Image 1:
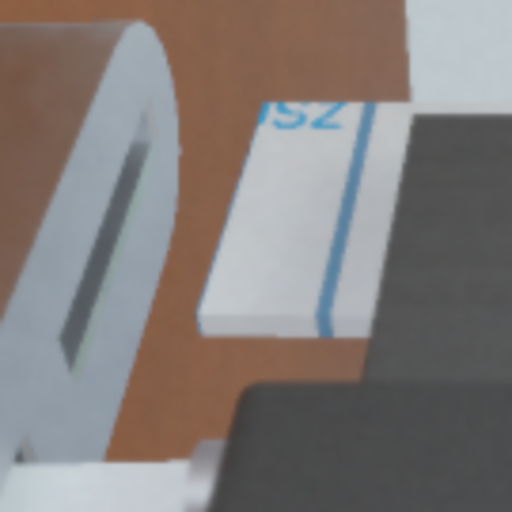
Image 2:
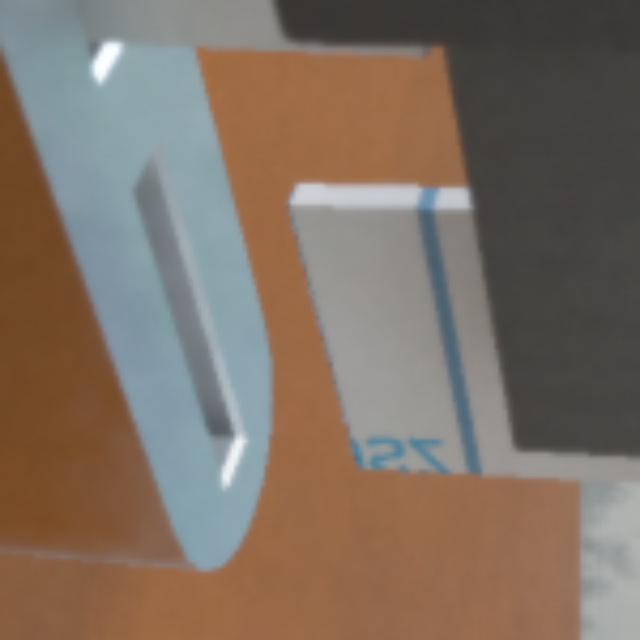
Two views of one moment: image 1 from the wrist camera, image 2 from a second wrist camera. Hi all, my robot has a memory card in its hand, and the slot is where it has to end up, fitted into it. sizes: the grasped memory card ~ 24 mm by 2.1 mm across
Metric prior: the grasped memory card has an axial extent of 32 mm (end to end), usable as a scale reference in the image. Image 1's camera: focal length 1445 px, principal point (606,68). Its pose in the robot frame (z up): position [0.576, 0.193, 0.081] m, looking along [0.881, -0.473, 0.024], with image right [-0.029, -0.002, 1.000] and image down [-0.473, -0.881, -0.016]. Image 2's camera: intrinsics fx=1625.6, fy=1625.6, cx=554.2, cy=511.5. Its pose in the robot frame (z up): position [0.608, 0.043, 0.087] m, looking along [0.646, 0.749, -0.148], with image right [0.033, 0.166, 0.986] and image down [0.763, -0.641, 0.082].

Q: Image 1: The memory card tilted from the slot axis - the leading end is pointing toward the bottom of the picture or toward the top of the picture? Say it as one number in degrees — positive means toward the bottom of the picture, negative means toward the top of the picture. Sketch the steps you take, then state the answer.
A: Leading end at (233,209)
10 mm back along its center line: (364,210)
If it were straight, that would be at (364,207)
The difference has a component of 2.9 px toward the bottom of the picture
At about 13.14 px/mm, that's 2.9 / 13.14 = 0.2 mm
Its rear end leans asin(0.2 / 10) = 1° that way, so its leading end points toward the top of the picture
Answer: -1

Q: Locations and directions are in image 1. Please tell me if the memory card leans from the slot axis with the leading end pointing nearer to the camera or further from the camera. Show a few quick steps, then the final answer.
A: If it were straight, the memory card would be seen about 77° from end-on
It's seen about 75° from end-on
Its rear end leans 77 - 75 = 2° nearer to the camera, so its leading end points further from the camera
Answer: Further

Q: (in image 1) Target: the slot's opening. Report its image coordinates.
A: (115,229)

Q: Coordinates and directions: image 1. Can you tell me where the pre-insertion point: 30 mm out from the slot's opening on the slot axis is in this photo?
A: (510,222)

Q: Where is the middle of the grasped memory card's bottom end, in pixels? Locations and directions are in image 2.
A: (327,336)

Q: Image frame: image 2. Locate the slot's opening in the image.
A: (195,327)

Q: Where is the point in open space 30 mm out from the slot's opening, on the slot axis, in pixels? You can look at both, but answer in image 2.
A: (632,357)

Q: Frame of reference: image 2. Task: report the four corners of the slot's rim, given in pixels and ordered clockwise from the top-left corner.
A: (159,150), (242,438), (226,479), (137,192)

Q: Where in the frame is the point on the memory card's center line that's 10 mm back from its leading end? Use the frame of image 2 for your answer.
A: (470,342)

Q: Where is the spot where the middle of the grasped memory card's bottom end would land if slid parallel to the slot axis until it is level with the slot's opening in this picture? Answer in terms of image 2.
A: (202,327)

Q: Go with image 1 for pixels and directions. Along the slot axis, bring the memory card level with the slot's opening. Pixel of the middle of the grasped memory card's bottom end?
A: (116,211)

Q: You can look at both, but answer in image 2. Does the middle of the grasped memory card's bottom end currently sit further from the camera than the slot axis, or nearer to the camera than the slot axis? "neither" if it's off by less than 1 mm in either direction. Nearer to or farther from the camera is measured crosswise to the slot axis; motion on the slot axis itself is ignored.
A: Further

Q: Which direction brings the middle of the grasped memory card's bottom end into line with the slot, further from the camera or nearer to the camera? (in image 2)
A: Nearer
